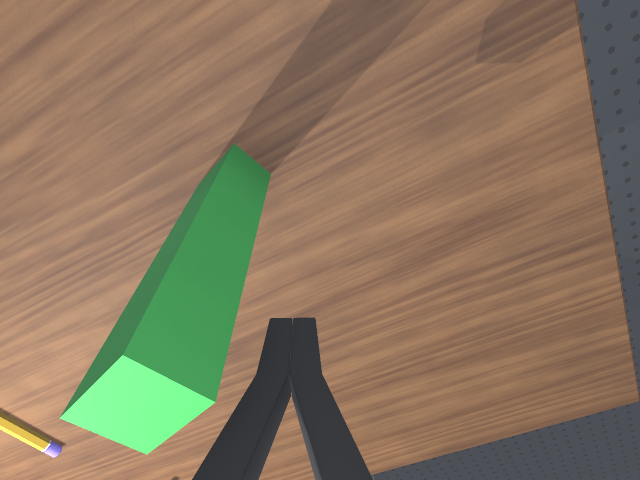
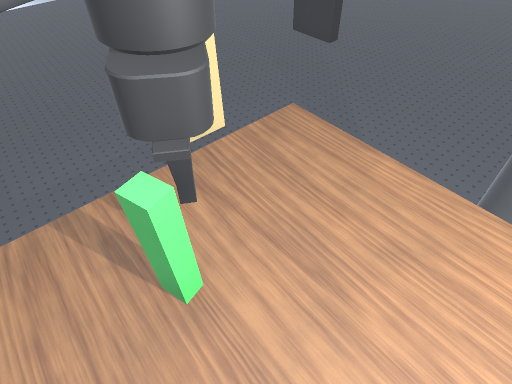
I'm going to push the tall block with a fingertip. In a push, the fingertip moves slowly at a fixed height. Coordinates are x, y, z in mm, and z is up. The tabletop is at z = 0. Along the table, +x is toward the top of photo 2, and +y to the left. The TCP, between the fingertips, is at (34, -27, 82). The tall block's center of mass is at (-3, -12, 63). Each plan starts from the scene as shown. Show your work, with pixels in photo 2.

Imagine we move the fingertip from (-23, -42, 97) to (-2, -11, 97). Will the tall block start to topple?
Center of mass: (167, 246)
Path: (195, 241) to (154, 218)
The push is 97 mm up, and the edge of the base is 15 mm past the center of mass.
Tipping takes table friction over about 0.2, and most tables have more.
Answer: Yes

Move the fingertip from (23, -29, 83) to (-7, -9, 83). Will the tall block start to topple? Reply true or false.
Center of mass: (167, 246)
Path: (188, 204) to (155, 235)
The push is 83 mm up, and the edge of the base is 11 mm past the center of mass.
Tipping takes table friction over about 0.1, and most tables have more.
Answer: true

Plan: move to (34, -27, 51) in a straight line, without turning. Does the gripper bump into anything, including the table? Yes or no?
Path of the gripper's tip: (188, 195) to (194, 220)
Height above the table: 82 mm to 51 mm
Nothing is in the way.
Answer: No
